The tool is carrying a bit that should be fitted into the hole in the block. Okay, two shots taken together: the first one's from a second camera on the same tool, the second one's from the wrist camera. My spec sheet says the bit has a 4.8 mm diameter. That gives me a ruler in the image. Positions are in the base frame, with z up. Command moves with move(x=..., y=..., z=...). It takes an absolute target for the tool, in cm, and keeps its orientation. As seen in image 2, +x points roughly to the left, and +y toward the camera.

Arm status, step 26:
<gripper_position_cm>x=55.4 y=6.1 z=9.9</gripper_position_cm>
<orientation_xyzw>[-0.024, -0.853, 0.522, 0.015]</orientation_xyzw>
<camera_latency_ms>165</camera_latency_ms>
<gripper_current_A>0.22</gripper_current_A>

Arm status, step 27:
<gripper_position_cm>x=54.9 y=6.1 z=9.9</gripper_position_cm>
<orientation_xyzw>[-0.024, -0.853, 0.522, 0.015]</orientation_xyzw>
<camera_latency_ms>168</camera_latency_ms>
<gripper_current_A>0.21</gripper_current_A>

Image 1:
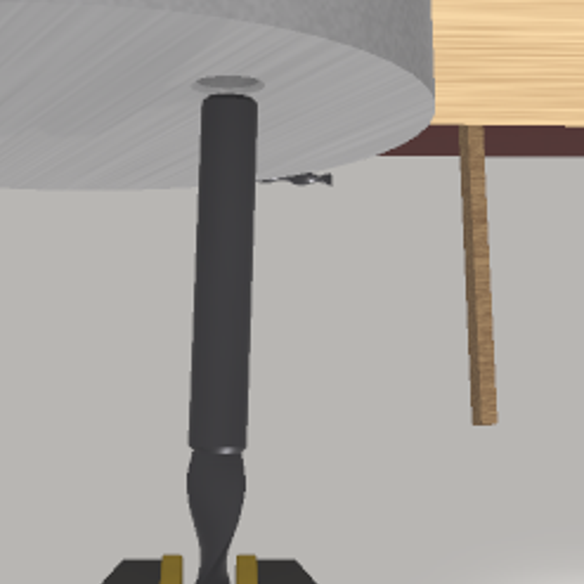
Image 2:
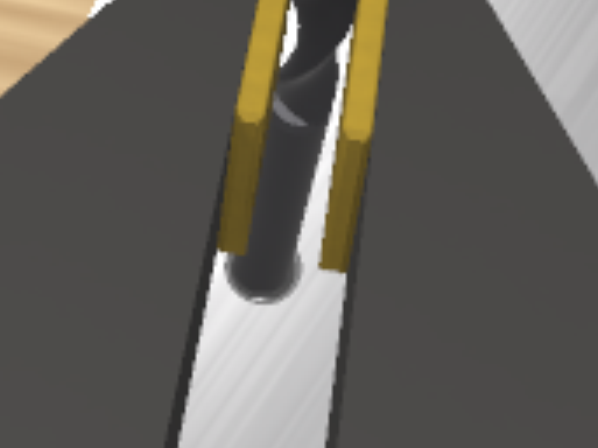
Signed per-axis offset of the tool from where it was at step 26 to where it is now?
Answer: x=-0.5 y=0.0 z=0.0
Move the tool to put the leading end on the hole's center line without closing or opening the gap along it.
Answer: move(x=54.9, y=6.1, z=9.9)
